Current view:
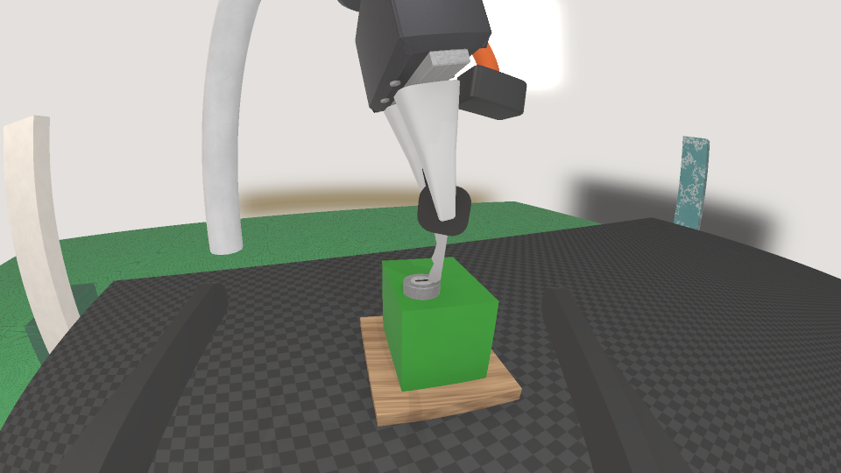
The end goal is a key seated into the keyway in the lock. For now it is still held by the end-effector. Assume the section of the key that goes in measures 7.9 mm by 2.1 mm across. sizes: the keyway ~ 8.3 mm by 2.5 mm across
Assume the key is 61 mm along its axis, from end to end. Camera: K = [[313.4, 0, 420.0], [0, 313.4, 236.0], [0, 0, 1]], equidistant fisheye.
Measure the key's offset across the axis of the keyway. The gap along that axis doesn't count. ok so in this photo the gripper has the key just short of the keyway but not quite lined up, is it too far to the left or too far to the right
too far to the right
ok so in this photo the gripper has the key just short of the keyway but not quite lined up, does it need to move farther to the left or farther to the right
farther to the left
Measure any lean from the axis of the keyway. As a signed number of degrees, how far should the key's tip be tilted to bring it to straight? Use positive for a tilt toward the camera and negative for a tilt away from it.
+12.7°
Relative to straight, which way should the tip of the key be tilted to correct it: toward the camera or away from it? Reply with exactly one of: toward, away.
toward
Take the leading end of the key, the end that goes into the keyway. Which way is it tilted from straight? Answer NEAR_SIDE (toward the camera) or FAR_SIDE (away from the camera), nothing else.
FAR_SIDE
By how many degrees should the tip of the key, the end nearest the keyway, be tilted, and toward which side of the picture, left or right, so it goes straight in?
4.2° to the right
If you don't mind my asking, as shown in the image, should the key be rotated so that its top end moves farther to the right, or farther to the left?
Its top end should move 4.2° farther to the left.
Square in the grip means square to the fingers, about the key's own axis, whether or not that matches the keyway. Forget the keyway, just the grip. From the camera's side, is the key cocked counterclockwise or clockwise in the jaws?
clockwise
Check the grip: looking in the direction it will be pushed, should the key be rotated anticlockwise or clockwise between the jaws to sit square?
It should be rotated anticlockwise between the jaws.
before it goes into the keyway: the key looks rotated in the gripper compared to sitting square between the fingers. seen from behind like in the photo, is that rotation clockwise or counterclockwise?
clockwise
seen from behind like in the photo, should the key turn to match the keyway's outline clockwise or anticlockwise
anticlockwise
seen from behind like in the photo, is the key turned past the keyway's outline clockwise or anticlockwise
clockwise
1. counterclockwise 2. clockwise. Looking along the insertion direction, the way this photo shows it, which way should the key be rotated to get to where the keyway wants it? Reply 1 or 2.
1
